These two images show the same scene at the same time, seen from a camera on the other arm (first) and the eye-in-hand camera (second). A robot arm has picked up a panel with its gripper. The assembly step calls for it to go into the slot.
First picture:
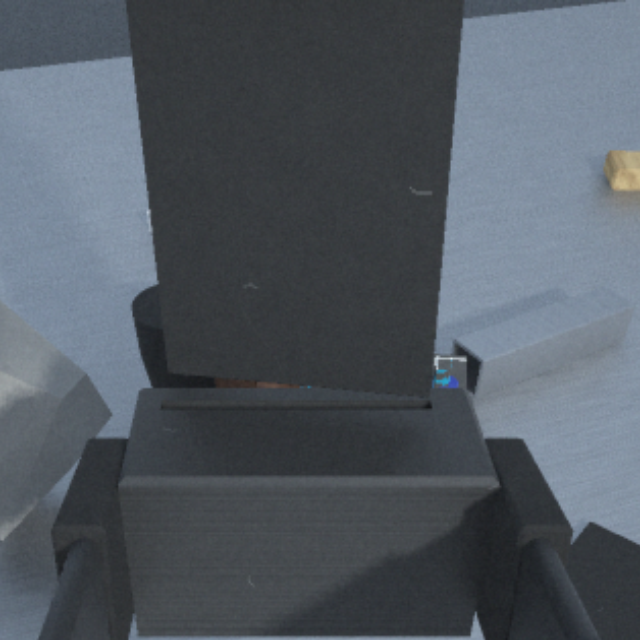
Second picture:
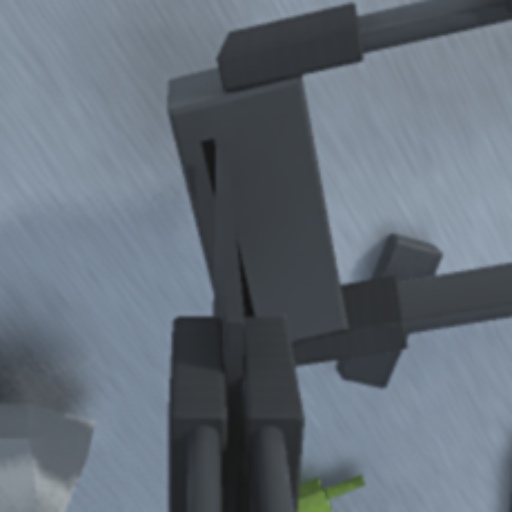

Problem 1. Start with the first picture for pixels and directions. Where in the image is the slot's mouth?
(296, 404)
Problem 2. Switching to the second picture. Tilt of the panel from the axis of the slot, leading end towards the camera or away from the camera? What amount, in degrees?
2° towards
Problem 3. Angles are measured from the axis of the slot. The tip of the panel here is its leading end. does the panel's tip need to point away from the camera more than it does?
yes
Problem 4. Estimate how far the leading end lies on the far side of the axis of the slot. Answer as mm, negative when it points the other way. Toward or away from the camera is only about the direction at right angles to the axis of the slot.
0.2
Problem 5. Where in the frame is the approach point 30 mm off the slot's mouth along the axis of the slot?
(240, 301)
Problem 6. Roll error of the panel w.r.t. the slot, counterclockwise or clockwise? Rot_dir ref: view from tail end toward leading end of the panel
Clockwise
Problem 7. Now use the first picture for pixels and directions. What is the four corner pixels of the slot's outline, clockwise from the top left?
(162, 400), (430, 400), (432, 409), (160, 409)
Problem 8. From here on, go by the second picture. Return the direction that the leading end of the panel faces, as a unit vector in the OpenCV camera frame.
[0.00, -0.52, 0.86]
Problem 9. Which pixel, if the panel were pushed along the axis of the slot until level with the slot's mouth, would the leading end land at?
(219, 245)
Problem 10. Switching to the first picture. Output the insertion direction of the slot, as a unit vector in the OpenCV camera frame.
[0.00, 0.78, 0.62]
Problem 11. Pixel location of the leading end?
(296, 382)
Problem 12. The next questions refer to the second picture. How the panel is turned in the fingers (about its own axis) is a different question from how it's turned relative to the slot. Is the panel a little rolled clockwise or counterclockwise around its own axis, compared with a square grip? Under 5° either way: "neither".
neither
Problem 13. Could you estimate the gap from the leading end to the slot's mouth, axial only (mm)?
2.5
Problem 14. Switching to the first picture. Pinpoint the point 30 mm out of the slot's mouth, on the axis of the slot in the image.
(300, 212)
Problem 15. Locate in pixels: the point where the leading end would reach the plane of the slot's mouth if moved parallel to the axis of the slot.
(295, 396)
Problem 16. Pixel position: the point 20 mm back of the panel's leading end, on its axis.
(294, 257)
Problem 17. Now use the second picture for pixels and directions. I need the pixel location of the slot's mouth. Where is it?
(231, 242)
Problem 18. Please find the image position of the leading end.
(219, 249)
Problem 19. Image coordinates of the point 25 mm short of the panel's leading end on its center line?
(222, 304)
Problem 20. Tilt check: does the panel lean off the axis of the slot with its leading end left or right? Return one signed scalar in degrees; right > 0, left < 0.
1
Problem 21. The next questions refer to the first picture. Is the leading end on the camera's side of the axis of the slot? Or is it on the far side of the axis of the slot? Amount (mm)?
2.5 mm to the far side
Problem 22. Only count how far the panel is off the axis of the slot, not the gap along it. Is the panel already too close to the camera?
No
